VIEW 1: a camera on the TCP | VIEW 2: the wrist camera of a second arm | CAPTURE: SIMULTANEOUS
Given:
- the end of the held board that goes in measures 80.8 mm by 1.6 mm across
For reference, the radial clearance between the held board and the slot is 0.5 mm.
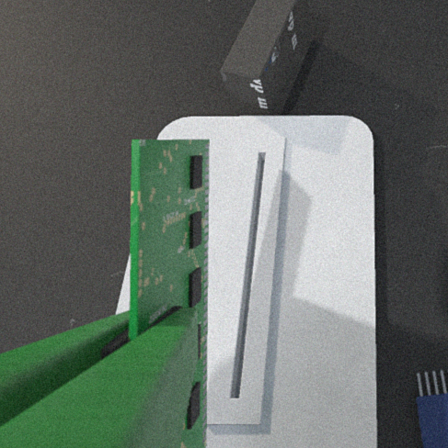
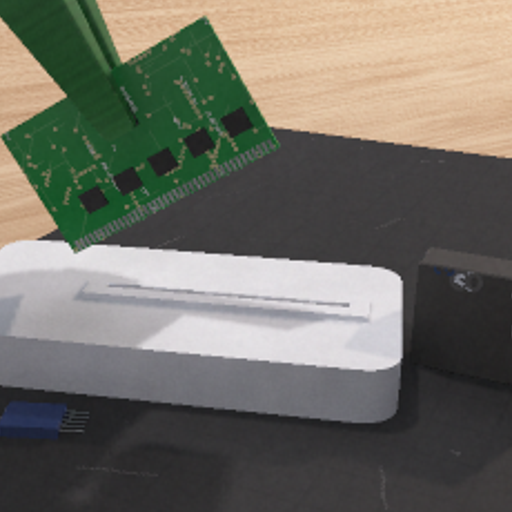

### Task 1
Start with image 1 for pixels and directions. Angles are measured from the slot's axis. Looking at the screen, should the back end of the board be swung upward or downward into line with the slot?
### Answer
upward
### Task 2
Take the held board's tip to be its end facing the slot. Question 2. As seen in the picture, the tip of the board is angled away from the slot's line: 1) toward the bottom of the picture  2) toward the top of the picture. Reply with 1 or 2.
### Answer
2
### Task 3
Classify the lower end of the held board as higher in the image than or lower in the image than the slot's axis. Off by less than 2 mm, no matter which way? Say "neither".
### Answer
Lower
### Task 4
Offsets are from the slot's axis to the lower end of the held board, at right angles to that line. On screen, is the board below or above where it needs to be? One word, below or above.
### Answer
below
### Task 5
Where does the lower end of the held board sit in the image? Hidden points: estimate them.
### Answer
(205, 290)
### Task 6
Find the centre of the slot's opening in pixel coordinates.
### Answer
(250, 260)
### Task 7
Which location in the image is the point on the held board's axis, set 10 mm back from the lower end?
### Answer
(193, 301)
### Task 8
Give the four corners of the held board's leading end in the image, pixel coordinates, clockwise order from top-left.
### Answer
(203, 145), (209, 145), (206, 438), (200, 438)
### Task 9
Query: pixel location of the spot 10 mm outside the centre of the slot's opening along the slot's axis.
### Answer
(244, 249)
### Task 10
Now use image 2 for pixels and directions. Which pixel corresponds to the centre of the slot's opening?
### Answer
(225, 294)
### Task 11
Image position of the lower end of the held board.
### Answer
(173, 202)
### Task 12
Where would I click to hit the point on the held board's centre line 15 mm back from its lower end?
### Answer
(150, 163)
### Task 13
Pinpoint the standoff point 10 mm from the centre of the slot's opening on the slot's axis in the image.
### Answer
(226, 266)
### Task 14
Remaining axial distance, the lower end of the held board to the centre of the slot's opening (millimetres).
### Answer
29.6 mm
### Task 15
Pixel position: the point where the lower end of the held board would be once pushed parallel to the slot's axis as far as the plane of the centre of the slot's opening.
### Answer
(173, 284)
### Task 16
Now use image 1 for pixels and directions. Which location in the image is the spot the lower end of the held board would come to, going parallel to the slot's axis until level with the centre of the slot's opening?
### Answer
(228, 319)
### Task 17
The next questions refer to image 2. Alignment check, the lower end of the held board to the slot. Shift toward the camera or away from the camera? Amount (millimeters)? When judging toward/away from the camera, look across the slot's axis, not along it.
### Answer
8.0 mm toward
